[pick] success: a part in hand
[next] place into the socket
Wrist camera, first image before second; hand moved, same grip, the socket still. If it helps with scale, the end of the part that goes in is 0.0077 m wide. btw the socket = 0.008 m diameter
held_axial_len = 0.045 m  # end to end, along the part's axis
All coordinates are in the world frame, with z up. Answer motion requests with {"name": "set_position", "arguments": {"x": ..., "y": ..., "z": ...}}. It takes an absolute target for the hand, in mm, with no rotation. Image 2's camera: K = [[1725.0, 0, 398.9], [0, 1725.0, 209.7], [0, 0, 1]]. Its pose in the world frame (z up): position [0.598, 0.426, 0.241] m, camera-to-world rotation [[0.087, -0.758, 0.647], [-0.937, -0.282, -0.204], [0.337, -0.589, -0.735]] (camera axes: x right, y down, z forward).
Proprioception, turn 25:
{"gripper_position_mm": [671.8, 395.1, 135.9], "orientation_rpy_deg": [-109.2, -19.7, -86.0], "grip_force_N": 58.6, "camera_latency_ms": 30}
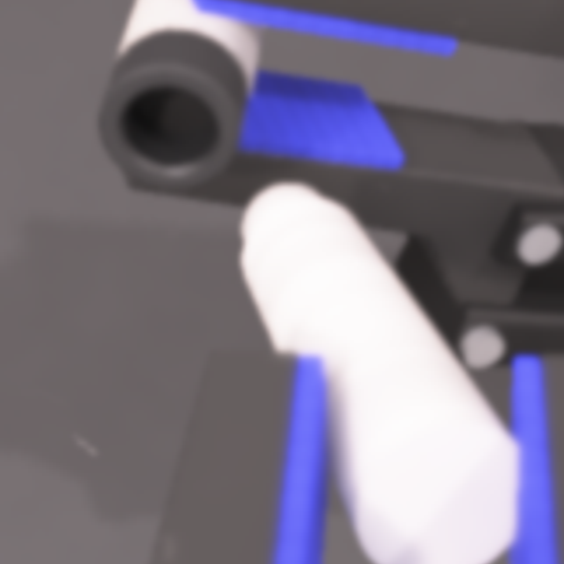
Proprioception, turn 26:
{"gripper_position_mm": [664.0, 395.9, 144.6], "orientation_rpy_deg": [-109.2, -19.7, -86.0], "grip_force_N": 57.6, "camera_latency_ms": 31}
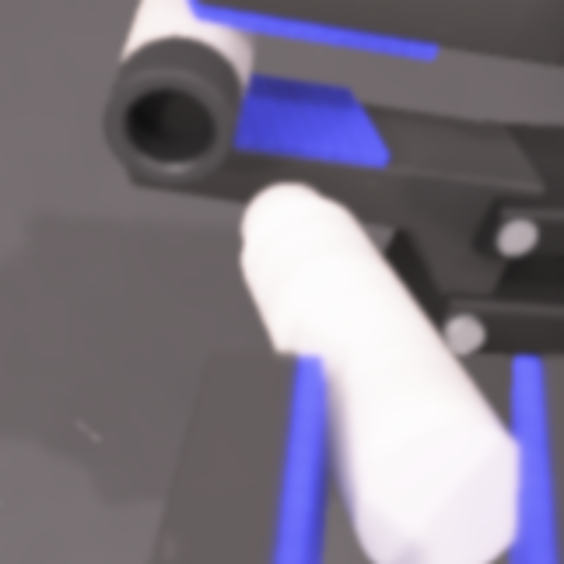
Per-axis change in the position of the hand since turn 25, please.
[-7.8, 0.8, 8.7]
